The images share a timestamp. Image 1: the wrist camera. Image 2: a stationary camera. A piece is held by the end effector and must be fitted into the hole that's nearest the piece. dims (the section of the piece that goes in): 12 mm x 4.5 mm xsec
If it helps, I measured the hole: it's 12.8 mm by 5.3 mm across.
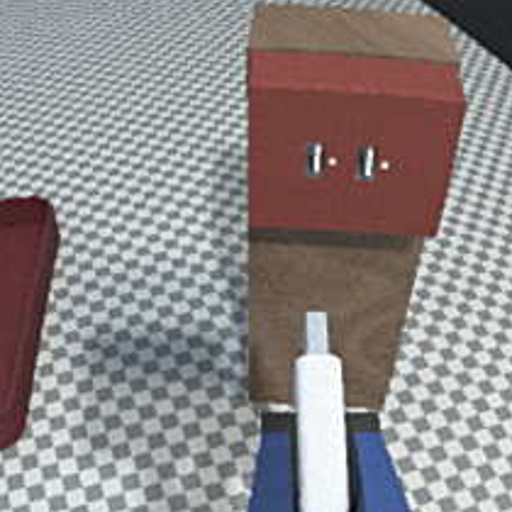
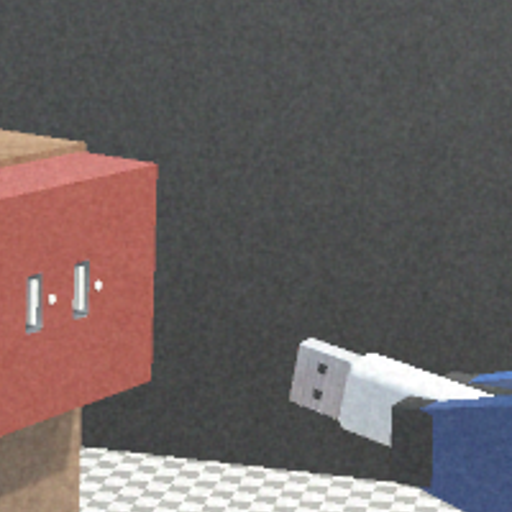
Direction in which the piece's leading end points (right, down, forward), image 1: [0.00, -0.88, 0.47]

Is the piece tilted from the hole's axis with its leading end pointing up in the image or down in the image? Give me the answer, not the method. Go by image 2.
Up

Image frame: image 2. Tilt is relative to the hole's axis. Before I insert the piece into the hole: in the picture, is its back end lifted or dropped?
Dropped
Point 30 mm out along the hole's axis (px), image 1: [313, 223]
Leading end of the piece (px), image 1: [314, 325]

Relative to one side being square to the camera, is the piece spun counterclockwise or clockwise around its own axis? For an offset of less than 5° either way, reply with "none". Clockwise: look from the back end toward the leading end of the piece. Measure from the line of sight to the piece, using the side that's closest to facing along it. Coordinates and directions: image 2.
Counterclockwise
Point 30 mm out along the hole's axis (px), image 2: [146, 330]
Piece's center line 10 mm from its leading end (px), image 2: [345, 386]
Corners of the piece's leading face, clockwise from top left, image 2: [299, 342], [310, 337], [300, 394], [288, 400]
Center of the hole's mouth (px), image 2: [34, 303]
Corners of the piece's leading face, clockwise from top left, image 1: [306, 310], [326, 311], [322, 339], [303, 339]
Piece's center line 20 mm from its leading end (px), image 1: [317, 402]
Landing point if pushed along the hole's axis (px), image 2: [35, 306]
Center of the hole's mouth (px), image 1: [314, 160]
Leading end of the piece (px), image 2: [299, 369]
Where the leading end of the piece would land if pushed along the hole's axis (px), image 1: [315, 162]

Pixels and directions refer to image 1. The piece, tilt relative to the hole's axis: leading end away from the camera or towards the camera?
Towards

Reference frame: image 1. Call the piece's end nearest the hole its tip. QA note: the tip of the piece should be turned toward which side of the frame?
Right
